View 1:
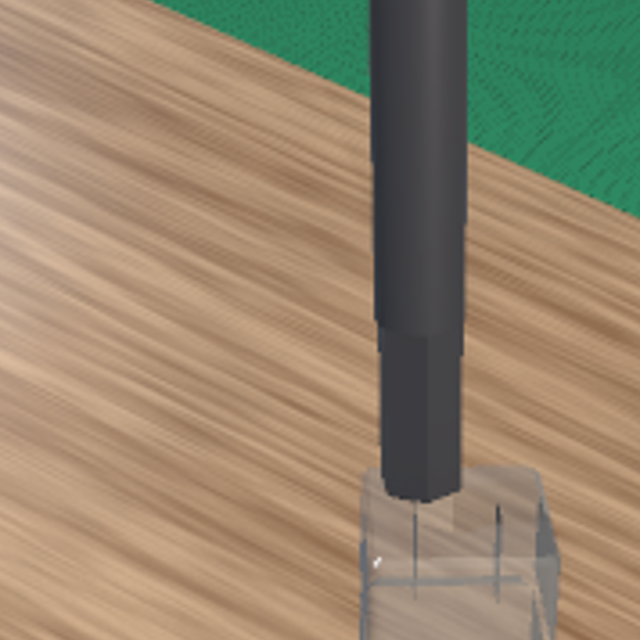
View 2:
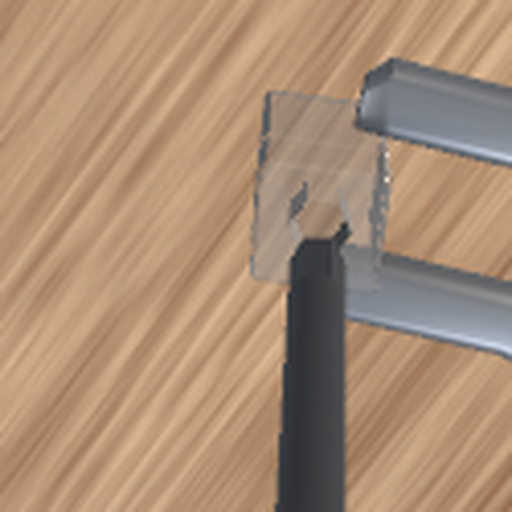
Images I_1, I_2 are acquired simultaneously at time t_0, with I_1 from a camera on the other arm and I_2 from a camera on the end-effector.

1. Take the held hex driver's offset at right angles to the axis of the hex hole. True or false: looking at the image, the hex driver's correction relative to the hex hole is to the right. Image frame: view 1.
True
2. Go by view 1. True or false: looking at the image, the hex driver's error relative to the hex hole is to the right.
False
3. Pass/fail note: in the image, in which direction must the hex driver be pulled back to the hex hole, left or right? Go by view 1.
Right
